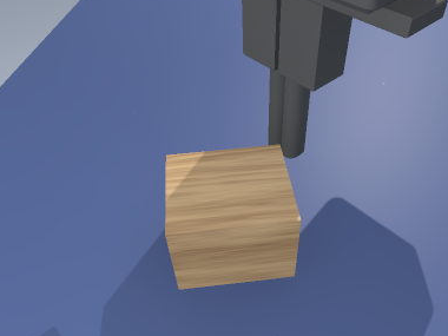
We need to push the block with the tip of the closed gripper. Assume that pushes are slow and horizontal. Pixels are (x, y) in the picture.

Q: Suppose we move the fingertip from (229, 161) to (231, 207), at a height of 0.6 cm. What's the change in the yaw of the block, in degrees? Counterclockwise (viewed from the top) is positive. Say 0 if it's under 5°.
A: 0
